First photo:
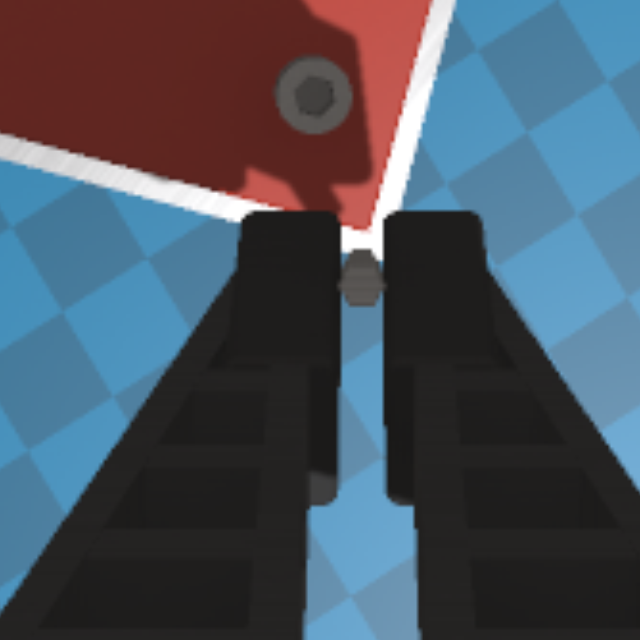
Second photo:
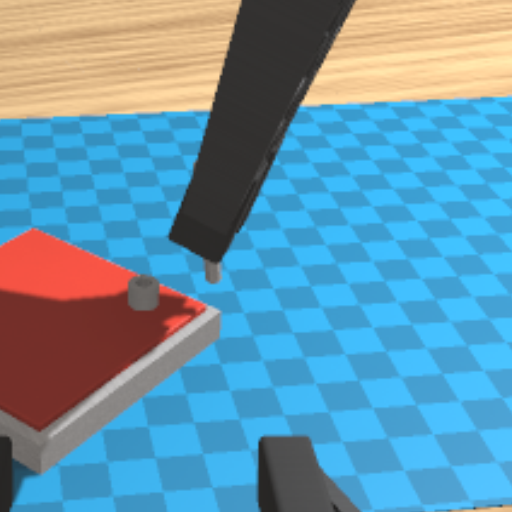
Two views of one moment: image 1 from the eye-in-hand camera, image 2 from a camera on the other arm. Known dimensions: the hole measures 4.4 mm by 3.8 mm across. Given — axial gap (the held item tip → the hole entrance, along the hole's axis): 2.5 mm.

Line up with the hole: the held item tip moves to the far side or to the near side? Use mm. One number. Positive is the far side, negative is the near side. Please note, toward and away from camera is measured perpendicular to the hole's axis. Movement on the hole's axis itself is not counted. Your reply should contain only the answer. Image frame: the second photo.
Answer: 2
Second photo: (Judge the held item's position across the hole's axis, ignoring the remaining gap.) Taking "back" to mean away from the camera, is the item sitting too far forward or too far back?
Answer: too far forward
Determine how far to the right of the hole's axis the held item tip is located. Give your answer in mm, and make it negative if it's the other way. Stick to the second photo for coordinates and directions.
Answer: 17
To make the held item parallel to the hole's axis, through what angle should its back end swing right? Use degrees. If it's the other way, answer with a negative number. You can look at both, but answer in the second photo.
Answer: 8
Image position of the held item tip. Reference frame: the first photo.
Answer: (361, 266)
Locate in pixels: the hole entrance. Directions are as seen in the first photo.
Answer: (314, 96)
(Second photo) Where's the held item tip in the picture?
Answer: (213, 280)
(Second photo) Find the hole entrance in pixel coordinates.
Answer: (143, 282)
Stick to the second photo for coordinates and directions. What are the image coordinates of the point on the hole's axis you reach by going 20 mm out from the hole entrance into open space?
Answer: (144, 210)
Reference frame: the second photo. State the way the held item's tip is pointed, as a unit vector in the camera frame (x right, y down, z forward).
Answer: [0.13, 0.86, 0.50]
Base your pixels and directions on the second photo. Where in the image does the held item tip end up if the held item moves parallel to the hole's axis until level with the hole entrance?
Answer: (213, 289)
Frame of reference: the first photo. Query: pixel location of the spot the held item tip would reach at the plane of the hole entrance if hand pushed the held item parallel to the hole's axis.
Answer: (359, 262)
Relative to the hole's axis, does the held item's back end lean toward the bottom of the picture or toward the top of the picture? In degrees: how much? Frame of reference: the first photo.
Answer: 6° up
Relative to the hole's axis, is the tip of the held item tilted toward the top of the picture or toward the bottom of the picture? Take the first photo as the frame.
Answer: down
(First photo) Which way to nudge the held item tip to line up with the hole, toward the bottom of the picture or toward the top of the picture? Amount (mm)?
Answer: 16 mm up
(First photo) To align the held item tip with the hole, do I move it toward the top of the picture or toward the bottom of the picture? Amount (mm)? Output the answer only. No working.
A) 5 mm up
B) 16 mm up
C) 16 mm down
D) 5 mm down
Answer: B
